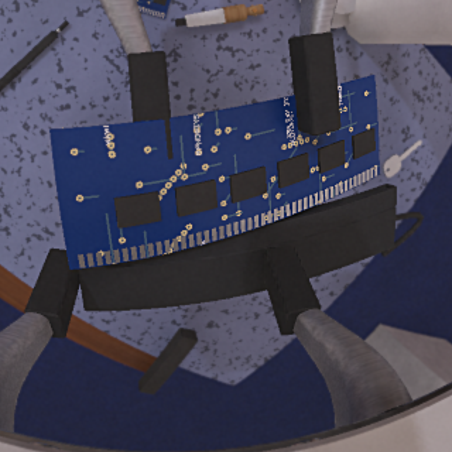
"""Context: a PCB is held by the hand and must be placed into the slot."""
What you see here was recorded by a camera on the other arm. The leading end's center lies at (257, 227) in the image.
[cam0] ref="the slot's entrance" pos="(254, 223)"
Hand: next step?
Swing the PCB's tail end 2° further from the camera, pivoting on its leading end. Twist it 12° clockwise, as seen from its tail end. Shift the PCB 1 mm to the left and 10 mm further from the camera. Then slide it straight in.
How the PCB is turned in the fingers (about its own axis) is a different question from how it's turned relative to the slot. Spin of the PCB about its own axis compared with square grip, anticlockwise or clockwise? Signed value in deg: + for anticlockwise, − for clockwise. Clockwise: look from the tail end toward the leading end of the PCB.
14
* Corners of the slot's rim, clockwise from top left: (86, 237), (382, 186), (387, 188), (86, 241)
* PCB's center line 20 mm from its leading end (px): (253, 157)
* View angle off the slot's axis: 66°
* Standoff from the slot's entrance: 3 mm
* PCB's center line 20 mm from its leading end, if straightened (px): (255, 156)
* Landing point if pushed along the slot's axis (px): (257, 236)
